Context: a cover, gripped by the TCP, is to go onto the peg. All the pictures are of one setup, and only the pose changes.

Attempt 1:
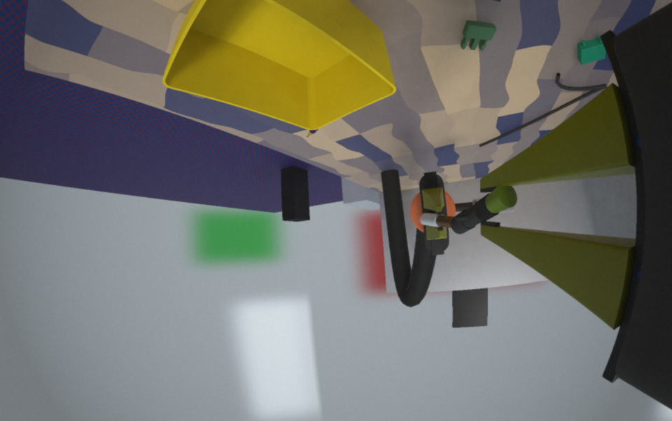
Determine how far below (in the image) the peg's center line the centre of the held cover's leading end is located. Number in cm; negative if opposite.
0.14

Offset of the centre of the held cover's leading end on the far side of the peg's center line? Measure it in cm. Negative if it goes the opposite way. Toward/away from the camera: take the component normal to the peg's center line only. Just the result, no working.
-0.39
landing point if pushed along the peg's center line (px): (449, 223)

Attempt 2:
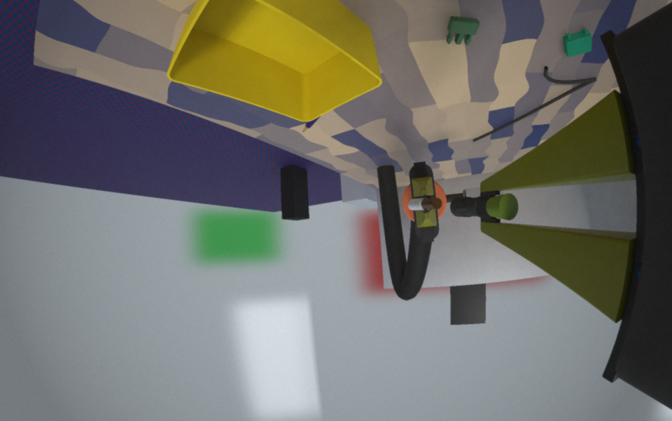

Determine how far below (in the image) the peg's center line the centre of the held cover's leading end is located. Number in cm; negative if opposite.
0.32

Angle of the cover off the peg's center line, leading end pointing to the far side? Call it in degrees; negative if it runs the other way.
0.0

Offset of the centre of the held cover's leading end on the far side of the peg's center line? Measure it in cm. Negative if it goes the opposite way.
0.52
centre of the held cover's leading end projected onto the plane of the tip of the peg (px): (442, 207)

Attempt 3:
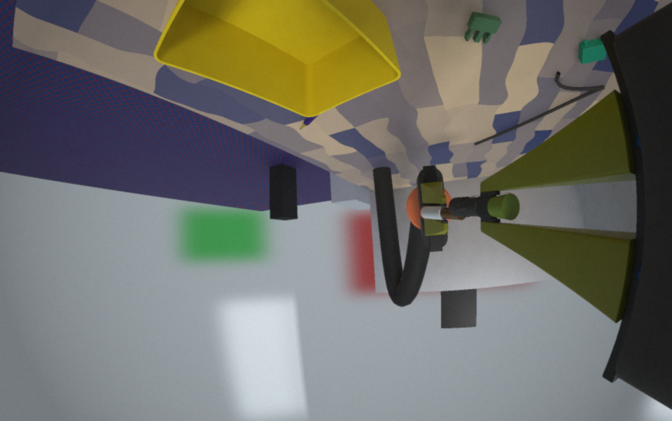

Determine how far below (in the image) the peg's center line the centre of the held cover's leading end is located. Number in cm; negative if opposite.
-0.50

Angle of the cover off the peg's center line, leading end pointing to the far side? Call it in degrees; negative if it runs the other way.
0.0

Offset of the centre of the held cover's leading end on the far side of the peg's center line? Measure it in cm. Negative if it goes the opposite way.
-0.61
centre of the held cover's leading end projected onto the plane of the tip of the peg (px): (455, 207)

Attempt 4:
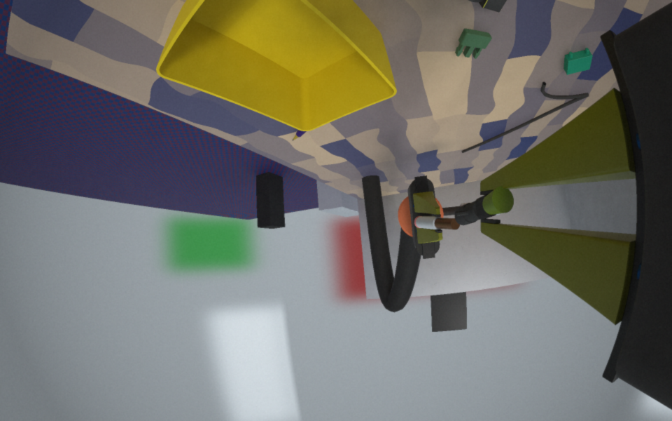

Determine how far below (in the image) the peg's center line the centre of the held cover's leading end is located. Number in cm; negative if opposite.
-0.63

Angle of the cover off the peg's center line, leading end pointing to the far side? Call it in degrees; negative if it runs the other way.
13.6

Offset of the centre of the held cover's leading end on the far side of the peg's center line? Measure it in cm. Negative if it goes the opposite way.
-0.43
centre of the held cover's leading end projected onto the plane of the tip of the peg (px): (451, 216)

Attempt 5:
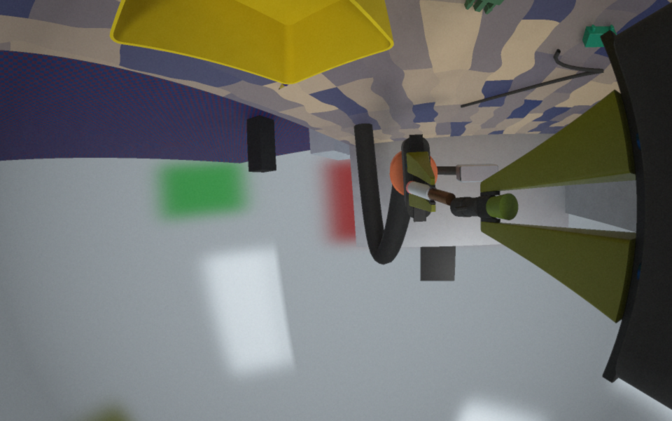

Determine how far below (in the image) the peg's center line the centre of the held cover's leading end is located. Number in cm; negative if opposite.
0.35

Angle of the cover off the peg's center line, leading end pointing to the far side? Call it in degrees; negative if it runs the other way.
10.7

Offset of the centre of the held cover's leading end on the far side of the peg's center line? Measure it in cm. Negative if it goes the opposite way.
0.68
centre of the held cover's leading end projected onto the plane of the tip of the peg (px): (456, 206)
